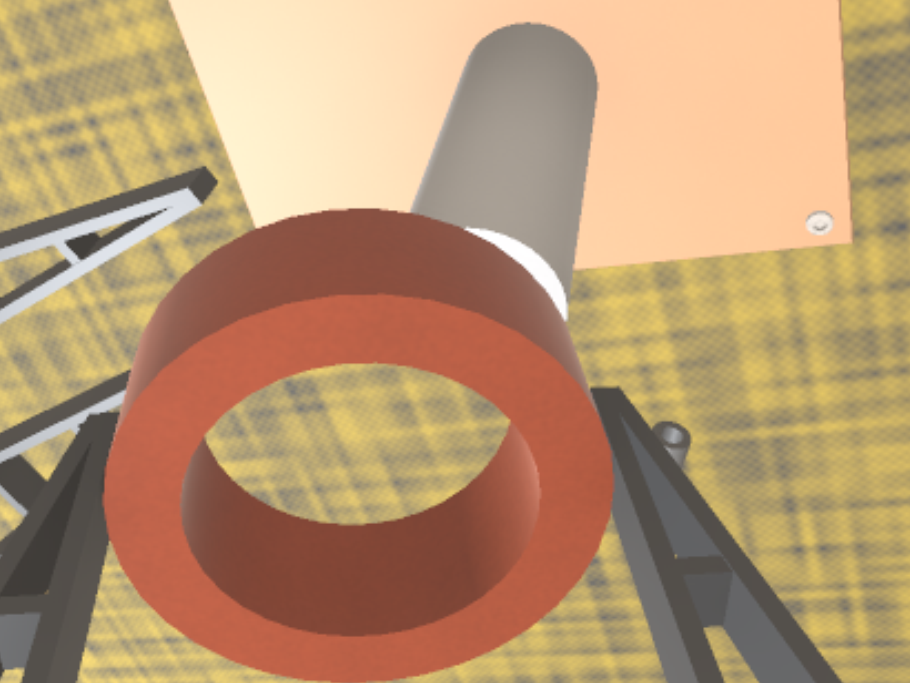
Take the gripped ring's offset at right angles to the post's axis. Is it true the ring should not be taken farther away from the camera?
No

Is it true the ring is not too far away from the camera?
Yes

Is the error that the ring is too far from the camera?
No

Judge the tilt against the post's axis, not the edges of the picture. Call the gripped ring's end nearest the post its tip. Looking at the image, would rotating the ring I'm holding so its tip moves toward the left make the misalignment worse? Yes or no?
Yes

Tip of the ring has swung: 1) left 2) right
1

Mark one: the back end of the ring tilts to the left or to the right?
right

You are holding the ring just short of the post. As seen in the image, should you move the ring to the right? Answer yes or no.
Yes

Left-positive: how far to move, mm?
-9 mm

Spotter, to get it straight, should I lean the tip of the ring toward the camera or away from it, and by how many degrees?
Toward the camera, 9°

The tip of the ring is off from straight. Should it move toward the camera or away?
toward

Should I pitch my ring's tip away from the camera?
No.
